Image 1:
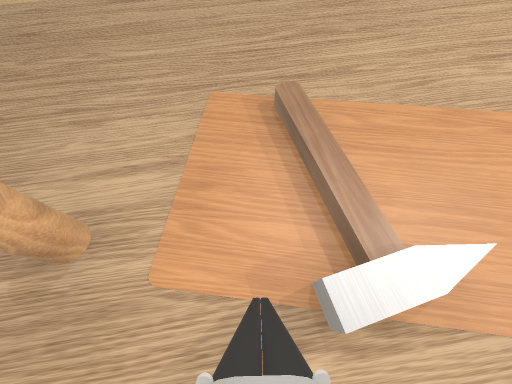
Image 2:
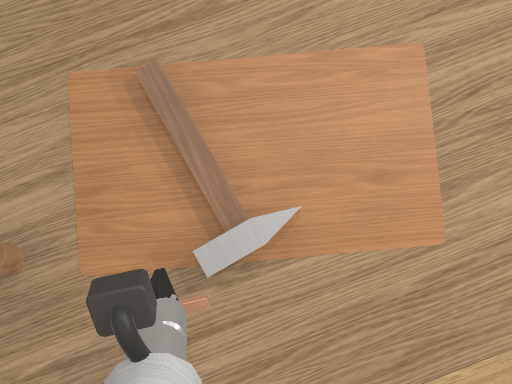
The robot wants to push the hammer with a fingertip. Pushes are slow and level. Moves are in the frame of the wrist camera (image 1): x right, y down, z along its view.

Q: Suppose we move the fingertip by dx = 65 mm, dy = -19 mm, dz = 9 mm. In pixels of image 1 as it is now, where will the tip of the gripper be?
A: [361, 267]

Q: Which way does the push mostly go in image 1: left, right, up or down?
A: right

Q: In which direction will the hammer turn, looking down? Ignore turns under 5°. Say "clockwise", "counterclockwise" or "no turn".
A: no turn

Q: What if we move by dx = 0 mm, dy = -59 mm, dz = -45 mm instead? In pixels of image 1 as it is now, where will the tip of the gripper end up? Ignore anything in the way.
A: [263, 211]

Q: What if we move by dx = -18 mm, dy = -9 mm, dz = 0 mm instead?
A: [230, 287]
